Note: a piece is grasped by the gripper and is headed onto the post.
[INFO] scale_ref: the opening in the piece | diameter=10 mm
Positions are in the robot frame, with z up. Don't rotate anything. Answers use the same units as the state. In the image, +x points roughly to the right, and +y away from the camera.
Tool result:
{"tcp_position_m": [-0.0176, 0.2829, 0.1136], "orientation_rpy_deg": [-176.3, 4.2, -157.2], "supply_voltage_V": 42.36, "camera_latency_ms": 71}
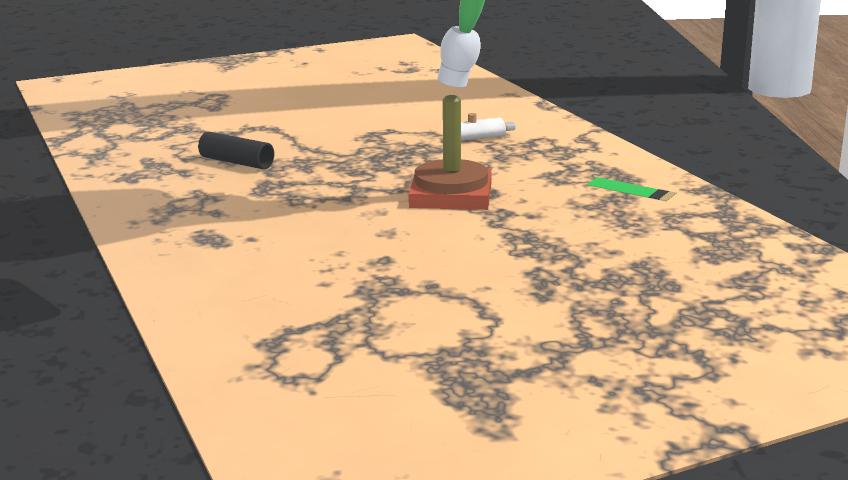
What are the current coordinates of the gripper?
[-0.0176, 0.2829, 0.1136]
